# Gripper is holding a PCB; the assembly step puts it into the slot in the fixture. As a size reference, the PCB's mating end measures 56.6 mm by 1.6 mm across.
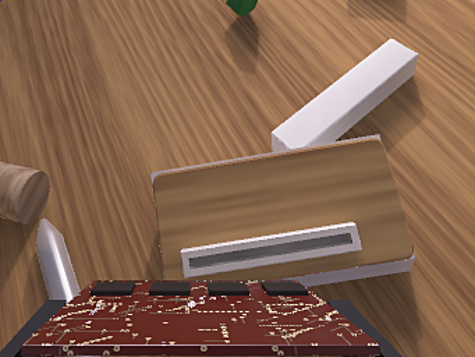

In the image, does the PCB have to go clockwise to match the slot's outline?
No.
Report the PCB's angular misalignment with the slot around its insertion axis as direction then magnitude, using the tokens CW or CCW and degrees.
CW 9
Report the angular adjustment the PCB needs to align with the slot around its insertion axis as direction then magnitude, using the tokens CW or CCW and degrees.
CCW 9
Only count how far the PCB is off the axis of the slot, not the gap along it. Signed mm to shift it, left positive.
-23.0 mm
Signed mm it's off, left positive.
23.0 mm
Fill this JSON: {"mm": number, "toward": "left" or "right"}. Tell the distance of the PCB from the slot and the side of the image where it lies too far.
{"mm": 23.0, "toward": "left"}
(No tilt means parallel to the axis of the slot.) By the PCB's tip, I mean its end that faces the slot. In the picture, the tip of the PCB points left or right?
left
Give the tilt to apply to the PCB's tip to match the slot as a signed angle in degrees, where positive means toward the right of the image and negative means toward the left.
+6°
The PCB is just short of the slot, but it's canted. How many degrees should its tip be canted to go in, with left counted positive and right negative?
-6°
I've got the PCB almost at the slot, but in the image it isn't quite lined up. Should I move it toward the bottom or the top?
top
